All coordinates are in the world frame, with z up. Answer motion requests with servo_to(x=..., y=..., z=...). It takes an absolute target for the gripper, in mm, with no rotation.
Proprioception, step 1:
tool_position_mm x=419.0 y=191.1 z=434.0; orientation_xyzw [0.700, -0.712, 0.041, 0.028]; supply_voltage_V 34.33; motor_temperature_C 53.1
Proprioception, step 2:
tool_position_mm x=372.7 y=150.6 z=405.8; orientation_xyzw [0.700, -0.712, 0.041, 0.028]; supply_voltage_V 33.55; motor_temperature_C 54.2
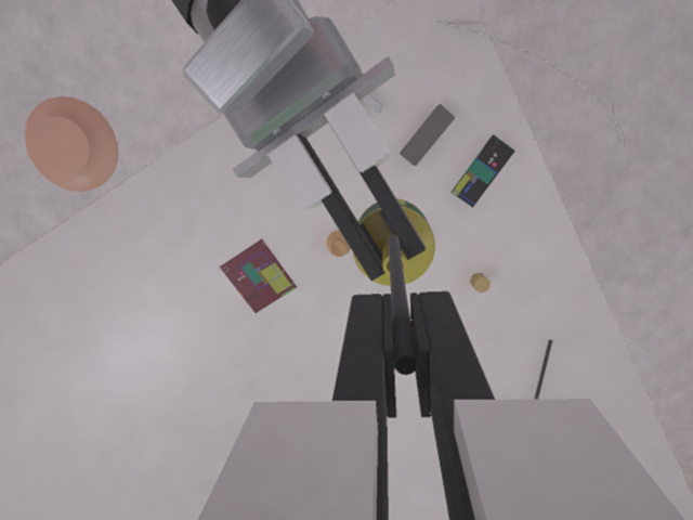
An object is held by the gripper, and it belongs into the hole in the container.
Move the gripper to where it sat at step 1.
servo_to(x=419.0, y=191.1, z=434.0)

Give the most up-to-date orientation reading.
[0.700, -0.712, 0.041, 0.028]
